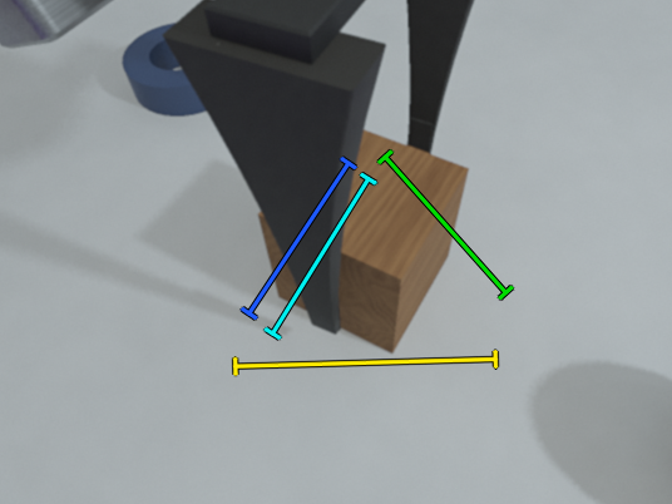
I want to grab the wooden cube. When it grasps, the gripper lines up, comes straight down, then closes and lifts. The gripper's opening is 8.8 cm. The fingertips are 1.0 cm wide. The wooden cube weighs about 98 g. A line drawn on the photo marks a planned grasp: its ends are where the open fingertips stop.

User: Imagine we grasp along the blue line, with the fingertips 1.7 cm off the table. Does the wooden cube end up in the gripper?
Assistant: Yes.
